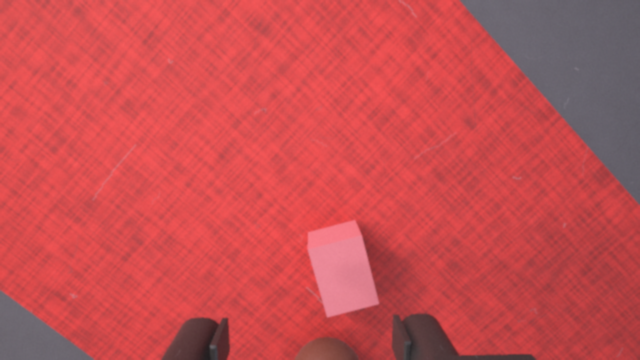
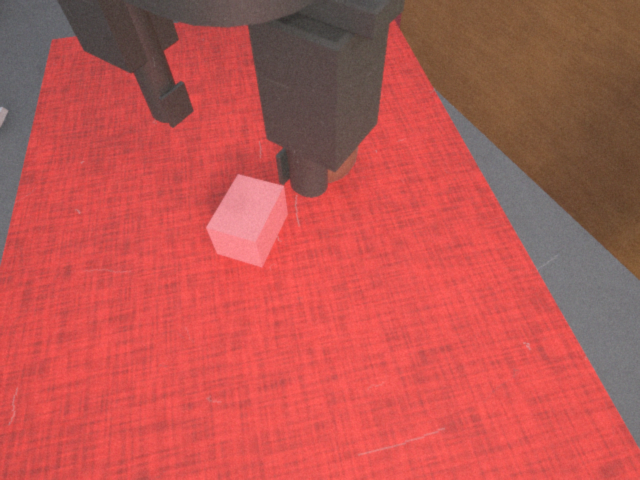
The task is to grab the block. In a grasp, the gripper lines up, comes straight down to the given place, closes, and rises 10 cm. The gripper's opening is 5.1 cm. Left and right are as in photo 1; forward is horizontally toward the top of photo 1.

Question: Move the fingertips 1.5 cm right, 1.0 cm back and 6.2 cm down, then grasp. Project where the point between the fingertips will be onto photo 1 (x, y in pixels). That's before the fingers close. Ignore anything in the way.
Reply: (341, 272)

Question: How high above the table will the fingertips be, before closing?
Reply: 2.4 cm

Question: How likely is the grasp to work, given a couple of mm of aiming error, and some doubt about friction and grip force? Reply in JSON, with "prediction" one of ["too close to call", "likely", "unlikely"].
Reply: {"prediction": "too close to call"}

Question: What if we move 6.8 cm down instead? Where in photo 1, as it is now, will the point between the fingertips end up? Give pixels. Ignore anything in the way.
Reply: (311, 250)

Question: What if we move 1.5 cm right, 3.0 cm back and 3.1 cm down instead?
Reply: (346, 351)
